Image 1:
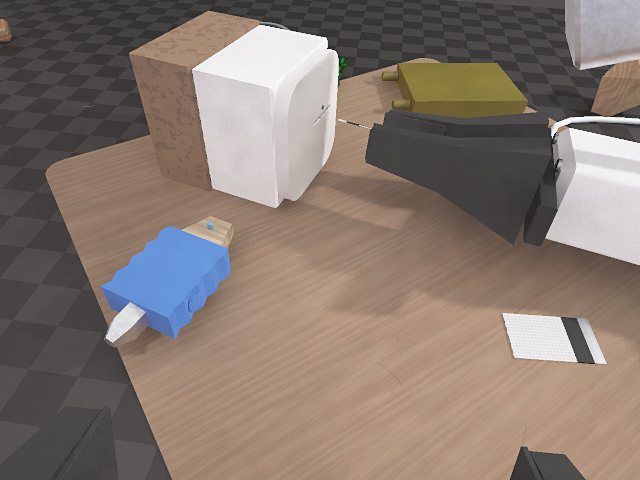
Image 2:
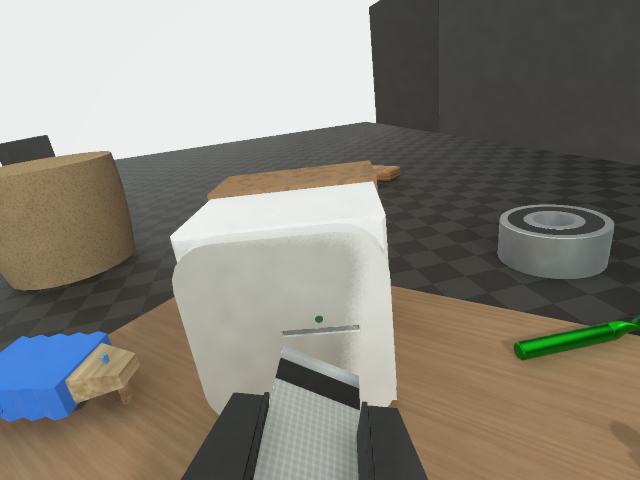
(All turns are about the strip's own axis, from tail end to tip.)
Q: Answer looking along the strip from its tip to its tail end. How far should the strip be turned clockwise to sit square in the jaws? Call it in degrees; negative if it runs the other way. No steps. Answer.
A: 19
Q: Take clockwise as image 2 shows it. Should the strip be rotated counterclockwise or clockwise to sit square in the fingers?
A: Counterclockwise
